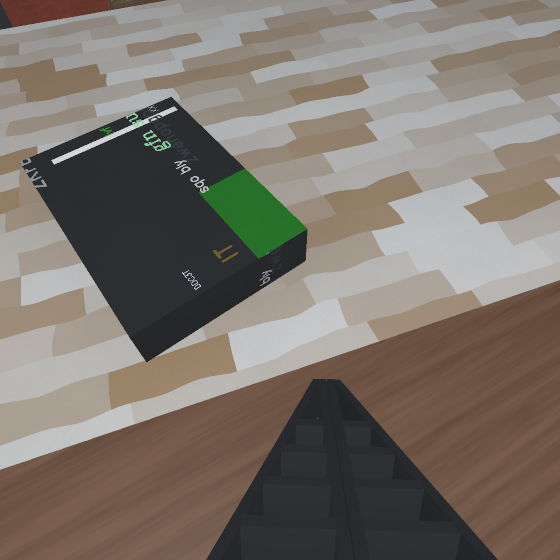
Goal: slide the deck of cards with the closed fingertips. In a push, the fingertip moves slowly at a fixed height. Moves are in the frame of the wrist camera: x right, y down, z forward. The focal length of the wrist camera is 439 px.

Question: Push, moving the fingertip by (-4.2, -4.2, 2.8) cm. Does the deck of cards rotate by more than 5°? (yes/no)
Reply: no

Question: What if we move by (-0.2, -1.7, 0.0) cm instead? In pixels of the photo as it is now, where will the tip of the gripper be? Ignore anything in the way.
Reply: (319, 336)
